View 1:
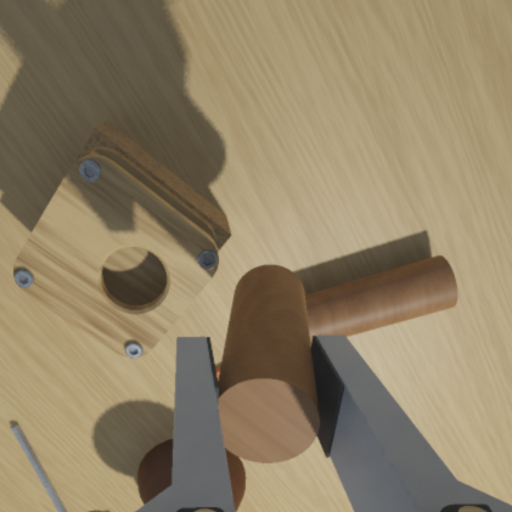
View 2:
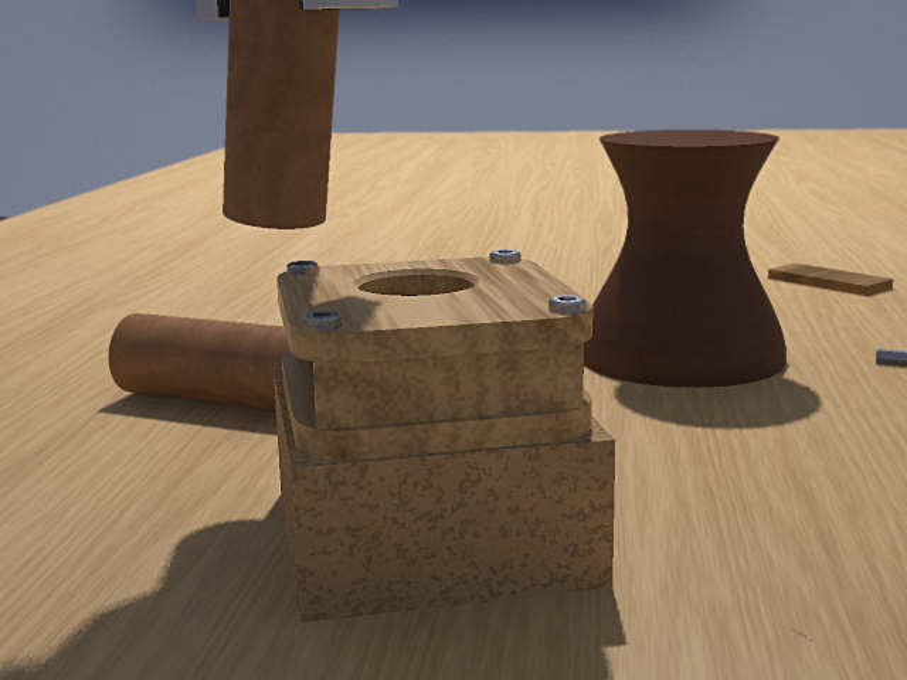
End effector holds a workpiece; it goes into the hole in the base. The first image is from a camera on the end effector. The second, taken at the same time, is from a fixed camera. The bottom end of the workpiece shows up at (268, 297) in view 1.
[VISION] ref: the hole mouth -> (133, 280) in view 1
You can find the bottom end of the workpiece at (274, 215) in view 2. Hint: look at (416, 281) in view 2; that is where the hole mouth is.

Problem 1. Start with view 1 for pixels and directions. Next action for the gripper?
Swing the workpiece's tail end 9 deg right, pivoting on its tip. Shift the workpiece 44 mm left and 6 mm closer to the camera. Then guide it straight in.
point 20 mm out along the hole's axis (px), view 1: (127, 304)
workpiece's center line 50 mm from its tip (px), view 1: (265, 380)
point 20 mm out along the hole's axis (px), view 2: (413, 179)
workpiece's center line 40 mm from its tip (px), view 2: (283, 29)
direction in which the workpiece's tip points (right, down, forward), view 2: [-0.10, 0.93, 0.35]
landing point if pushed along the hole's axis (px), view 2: (277, 254)
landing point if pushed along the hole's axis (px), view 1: (265, 287)
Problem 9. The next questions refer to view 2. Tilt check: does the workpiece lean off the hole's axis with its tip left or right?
left
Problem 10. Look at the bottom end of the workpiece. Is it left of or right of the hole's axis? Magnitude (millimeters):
left, 29 mm
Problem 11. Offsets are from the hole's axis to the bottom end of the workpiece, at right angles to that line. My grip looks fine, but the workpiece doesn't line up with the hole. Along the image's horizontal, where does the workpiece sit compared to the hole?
To the left of it.
